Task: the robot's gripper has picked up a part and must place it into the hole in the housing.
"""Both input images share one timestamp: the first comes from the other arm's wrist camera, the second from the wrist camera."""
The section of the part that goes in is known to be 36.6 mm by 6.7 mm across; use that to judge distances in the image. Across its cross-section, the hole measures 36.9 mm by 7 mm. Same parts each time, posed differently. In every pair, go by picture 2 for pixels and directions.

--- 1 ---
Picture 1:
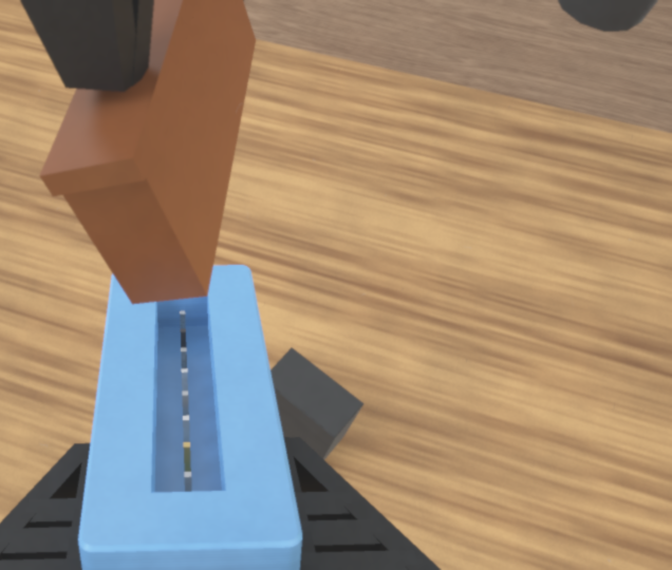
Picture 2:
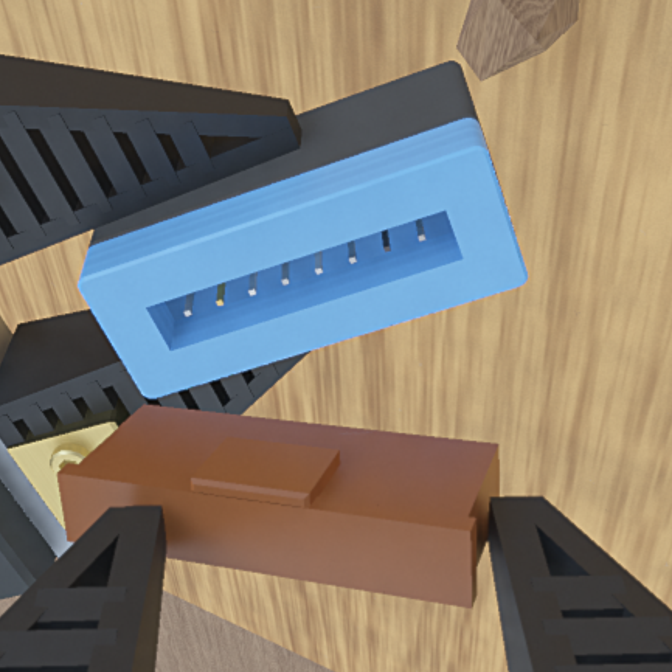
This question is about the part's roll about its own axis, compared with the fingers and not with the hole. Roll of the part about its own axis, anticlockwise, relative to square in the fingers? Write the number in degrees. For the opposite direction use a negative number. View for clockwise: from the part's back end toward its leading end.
2
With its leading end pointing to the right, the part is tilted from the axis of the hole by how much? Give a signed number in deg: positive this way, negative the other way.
21
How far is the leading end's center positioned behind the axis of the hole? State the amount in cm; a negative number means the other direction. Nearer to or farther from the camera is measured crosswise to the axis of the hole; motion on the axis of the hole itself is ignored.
0.24
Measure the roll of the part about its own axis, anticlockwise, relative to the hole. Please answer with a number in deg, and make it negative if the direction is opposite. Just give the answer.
-14
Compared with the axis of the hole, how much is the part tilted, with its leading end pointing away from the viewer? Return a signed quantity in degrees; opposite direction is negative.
14
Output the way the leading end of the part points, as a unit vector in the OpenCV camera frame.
[0.36, -0.33, 0.87]

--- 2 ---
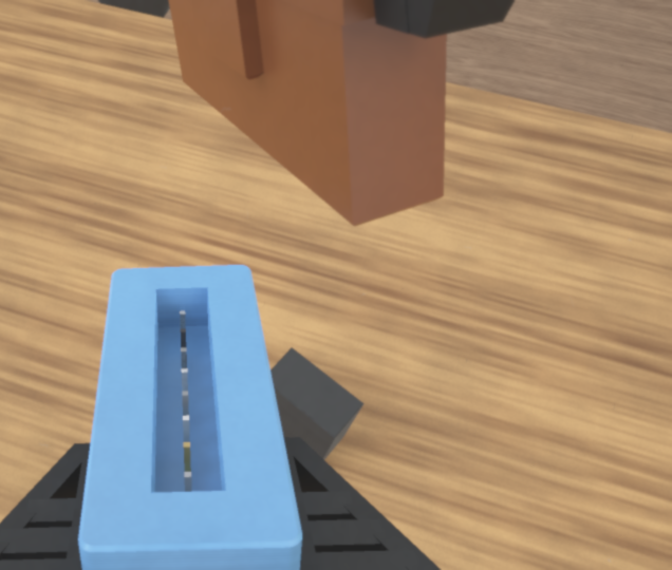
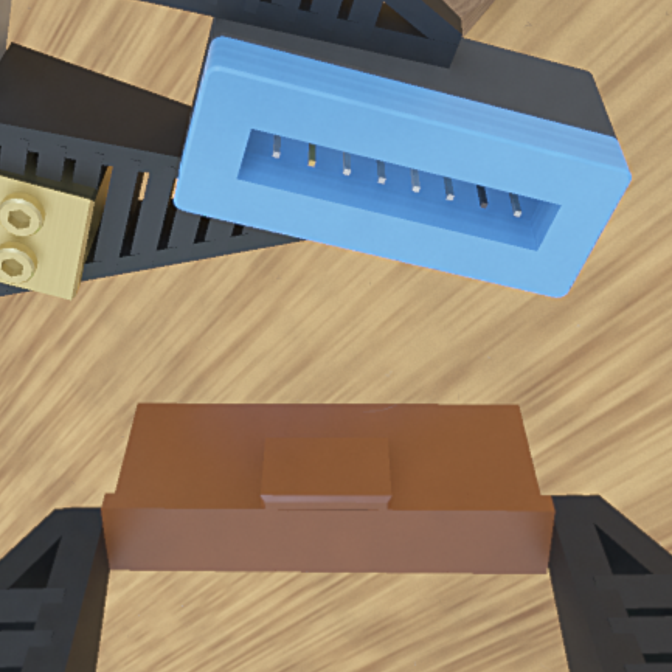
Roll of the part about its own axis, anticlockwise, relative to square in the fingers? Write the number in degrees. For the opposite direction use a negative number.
-1
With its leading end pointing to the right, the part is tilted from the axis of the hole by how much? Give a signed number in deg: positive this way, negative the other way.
0
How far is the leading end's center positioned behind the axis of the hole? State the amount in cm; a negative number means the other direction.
0.68
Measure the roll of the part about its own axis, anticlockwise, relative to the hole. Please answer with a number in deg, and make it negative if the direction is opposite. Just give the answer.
17
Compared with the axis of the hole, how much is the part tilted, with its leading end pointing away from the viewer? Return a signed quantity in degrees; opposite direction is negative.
9
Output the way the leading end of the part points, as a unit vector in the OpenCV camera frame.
[0.03, -0.50, 0.86]

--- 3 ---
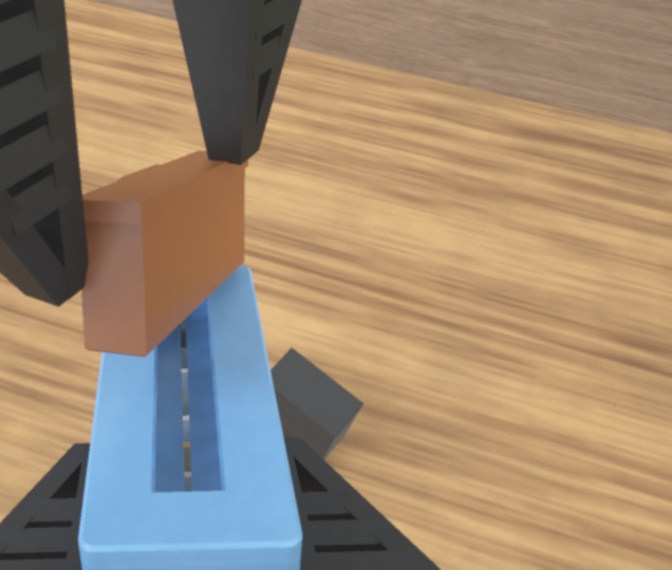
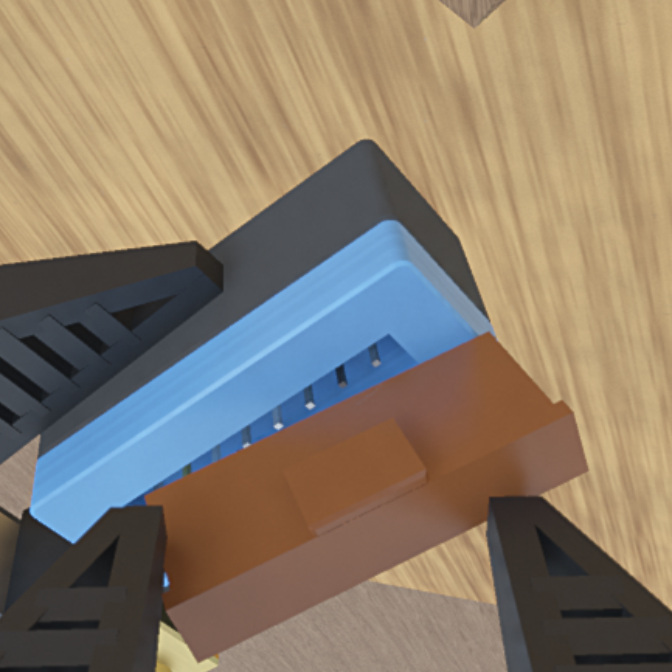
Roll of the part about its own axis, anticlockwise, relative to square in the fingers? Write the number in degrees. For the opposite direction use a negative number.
17
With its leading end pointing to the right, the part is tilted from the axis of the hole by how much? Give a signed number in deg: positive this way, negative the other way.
-12
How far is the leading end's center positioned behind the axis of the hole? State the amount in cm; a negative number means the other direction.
-0.48
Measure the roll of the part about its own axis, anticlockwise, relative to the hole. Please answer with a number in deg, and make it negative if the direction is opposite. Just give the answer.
-20
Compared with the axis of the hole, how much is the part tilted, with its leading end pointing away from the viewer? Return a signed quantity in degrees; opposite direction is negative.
7
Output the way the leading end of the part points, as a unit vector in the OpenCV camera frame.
[-0.28, -0.45, 0.85]

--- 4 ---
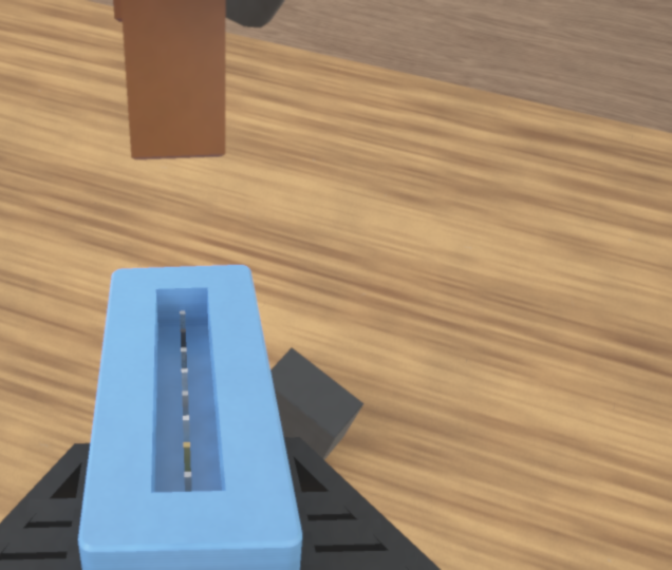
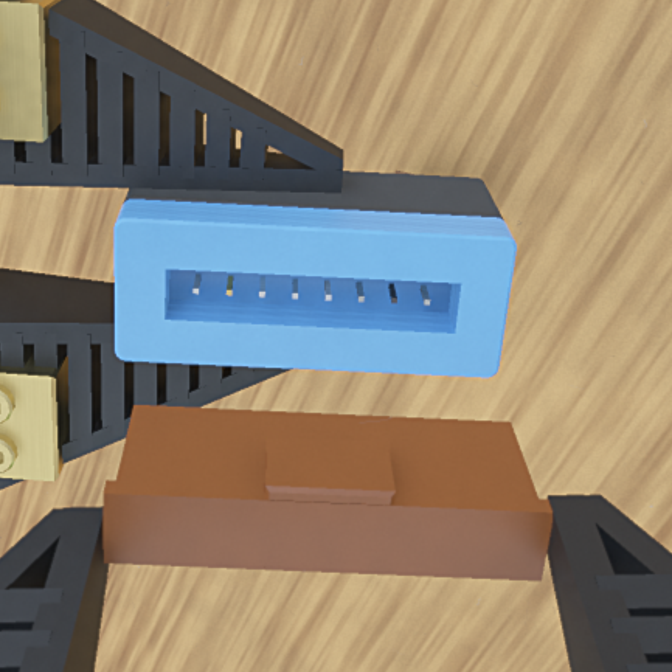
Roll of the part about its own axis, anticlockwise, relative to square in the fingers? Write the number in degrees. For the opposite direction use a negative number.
-5
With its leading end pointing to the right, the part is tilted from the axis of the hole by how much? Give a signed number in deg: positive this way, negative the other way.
0
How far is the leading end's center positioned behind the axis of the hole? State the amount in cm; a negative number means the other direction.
0.01
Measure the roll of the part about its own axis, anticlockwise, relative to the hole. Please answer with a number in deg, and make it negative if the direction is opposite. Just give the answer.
0
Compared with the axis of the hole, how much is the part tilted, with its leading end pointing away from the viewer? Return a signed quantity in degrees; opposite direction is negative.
0
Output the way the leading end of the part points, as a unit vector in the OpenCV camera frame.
[-0.01, -0.40, 0.92]

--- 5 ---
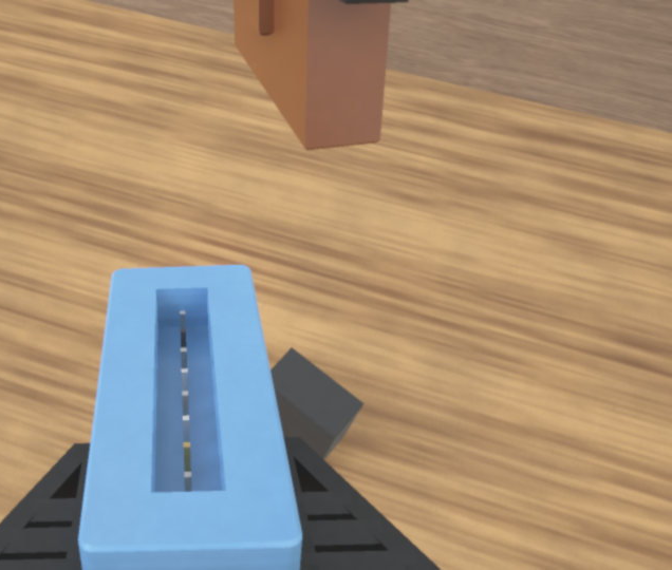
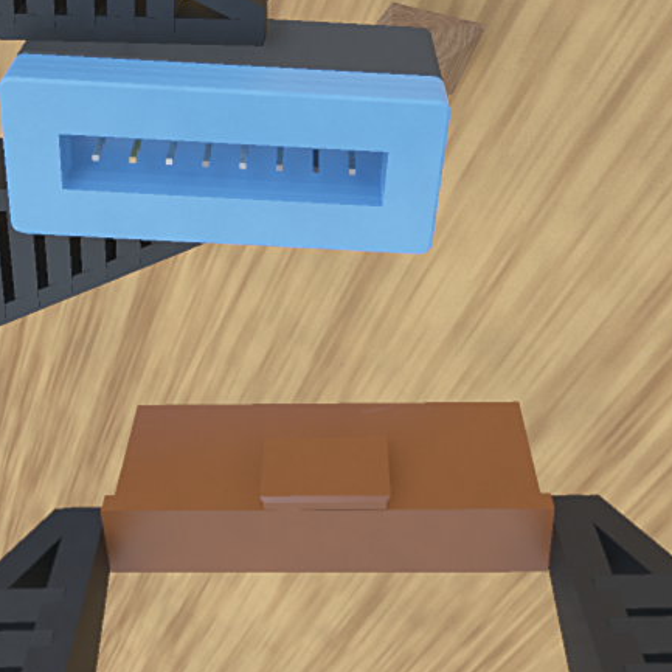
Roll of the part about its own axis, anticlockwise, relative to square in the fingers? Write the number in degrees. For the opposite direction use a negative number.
0
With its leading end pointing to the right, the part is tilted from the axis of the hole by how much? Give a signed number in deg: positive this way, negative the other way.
1
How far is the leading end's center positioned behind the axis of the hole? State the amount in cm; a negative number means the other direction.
1.28
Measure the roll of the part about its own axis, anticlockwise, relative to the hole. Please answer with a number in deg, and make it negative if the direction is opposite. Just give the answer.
5
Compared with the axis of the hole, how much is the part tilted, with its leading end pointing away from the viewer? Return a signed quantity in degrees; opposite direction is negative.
2
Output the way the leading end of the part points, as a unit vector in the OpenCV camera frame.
[0.04, -0.50, 0.86]
